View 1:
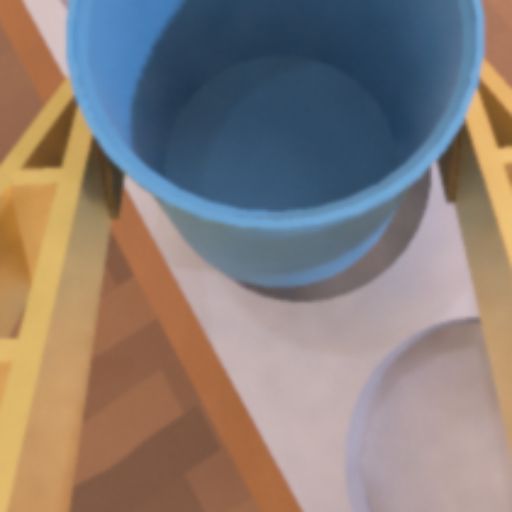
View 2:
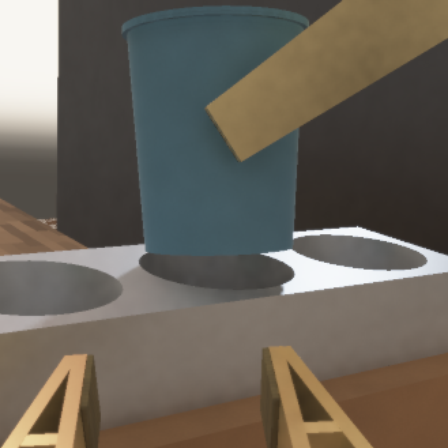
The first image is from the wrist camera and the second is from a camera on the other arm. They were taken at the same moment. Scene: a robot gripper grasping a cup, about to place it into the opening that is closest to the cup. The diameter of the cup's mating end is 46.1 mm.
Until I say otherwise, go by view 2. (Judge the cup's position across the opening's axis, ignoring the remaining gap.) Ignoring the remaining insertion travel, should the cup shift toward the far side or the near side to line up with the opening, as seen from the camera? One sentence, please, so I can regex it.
It should shift toward the far side.

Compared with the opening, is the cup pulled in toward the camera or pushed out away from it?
Pulled in

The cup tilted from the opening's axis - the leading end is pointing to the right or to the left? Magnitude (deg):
6° right

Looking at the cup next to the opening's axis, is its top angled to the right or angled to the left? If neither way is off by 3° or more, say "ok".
left

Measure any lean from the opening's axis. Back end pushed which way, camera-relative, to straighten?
Toward the camera.

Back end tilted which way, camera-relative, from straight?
Away from the camera.
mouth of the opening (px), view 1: (303, 170)
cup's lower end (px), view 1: (281, 164)
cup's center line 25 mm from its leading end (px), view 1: (279, 121)
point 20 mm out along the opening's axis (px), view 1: (285, 149)
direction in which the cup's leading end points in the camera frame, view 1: [-0.01, 0.40, 0.92]
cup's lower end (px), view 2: (218, 248)
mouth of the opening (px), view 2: (216, 265)
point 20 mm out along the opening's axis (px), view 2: (222, 203)
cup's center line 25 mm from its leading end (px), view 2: (217, 166)
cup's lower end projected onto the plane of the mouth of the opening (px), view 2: (217, 268)
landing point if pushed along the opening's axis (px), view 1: (287, 170)
